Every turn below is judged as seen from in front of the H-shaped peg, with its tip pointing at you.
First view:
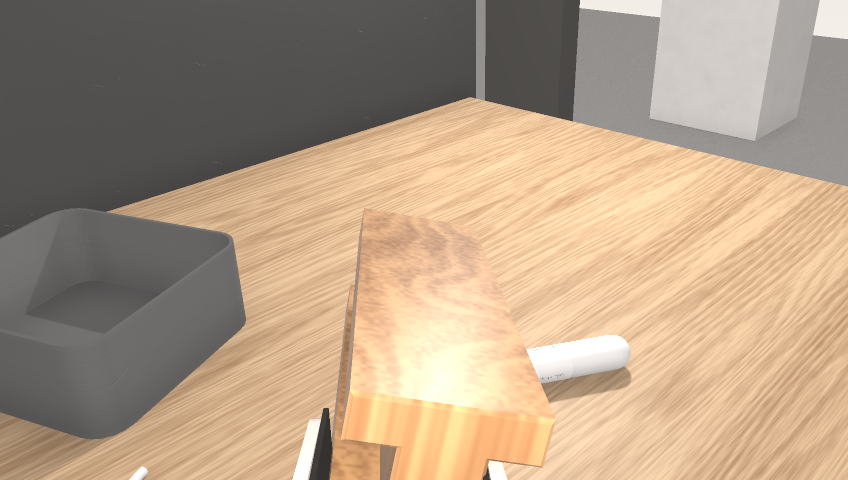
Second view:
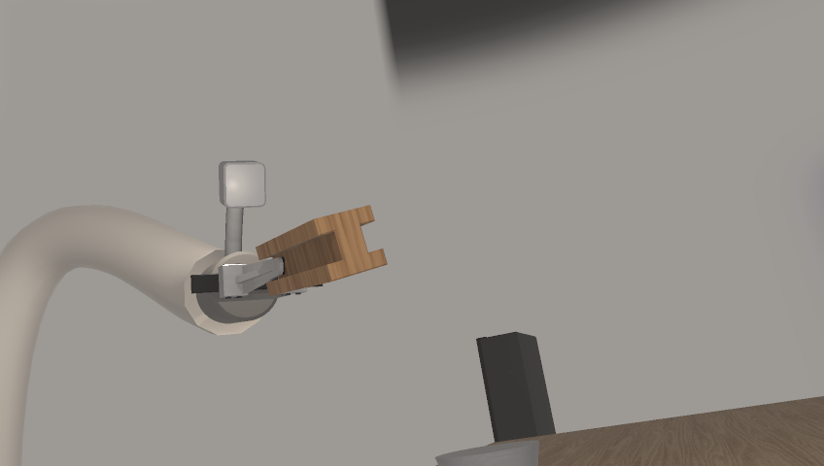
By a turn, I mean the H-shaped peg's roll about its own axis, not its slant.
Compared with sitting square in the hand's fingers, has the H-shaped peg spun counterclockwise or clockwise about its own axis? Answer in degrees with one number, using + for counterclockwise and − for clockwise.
13.3
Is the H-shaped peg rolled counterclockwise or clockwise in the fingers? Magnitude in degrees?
13.3° counterclockwise
